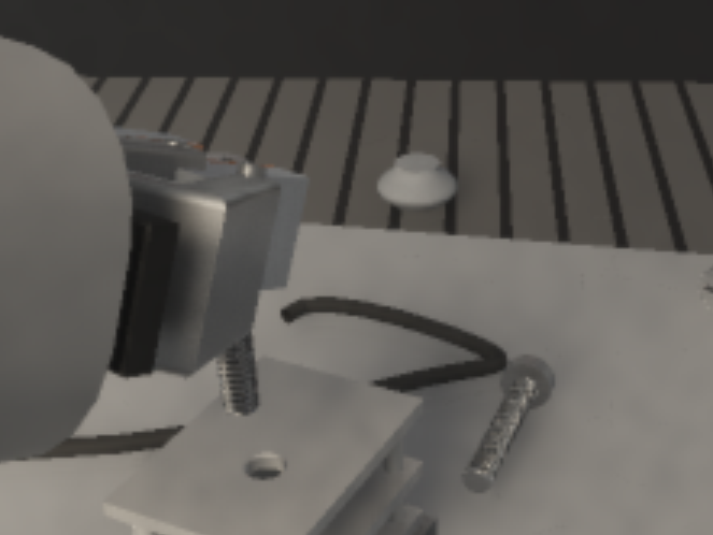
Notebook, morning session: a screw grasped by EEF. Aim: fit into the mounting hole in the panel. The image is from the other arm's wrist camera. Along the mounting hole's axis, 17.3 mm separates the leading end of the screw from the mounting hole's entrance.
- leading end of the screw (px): (241, 405)
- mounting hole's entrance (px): (264, 466)
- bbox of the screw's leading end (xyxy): [223, 395, 259, 417]
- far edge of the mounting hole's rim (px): (263, 454)
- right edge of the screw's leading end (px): (259, 404)
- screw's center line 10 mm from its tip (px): (236, 367)
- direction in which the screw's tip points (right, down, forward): [0.00, 0.78, 0.63]
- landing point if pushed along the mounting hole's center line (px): (248, 470)

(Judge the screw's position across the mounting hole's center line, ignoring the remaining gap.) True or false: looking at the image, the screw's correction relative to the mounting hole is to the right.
True

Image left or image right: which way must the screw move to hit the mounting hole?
Image right
